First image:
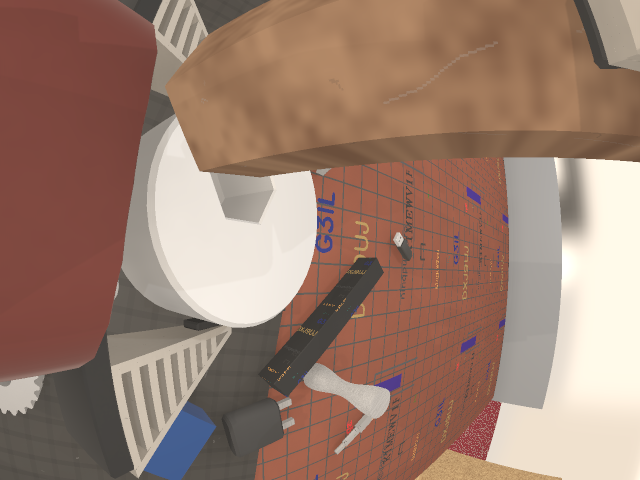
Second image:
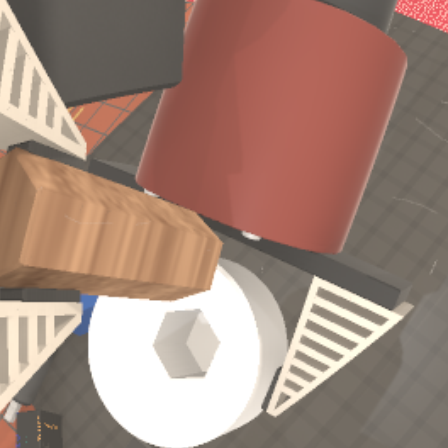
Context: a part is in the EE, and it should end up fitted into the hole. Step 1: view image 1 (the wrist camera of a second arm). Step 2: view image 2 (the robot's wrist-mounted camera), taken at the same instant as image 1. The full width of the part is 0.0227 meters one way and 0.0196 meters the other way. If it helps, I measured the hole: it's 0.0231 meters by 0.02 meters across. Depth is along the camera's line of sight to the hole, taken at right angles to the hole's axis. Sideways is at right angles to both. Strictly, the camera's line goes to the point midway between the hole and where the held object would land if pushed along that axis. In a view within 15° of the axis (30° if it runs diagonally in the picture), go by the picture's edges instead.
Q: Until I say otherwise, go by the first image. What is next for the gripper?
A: Swing the part's back end 2° toward the top of the picture, pivoting on its tip. Roll it 9° clockwise, as seen from its back end. Move the part 13.7 mm toward the bottom of the picture and 21.9 mm further from the camera. Then push it straight in.
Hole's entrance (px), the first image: (246, 180)
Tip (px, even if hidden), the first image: (230, 107)
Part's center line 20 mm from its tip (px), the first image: (365, 67)
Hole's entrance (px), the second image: (183, 344)
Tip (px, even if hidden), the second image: (184, 257)
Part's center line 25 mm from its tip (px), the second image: (118, 242)
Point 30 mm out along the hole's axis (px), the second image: (120, 348)
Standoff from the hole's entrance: 21.4 mm
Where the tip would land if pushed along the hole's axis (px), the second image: (222, 265)
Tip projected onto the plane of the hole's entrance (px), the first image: (156, 145)
